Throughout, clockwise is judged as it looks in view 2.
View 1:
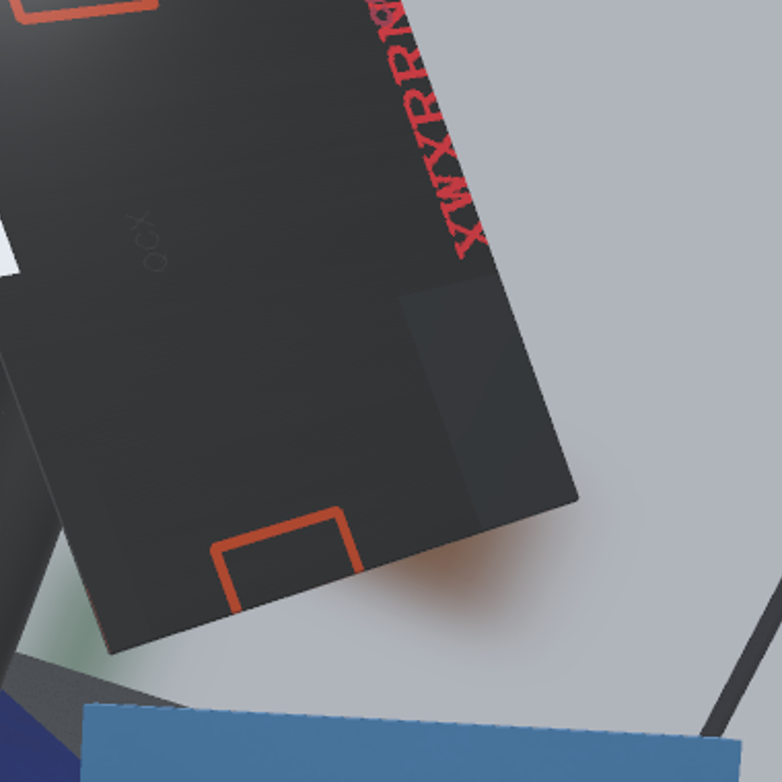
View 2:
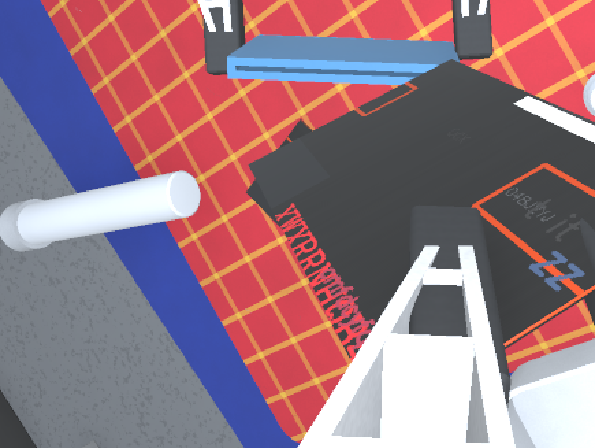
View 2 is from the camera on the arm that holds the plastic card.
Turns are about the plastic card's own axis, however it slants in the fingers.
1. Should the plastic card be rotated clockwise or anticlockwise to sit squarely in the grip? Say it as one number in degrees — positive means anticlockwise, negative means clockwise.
-24

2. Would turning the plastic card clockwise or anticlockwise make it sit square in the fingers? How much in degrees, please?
24° clockwise
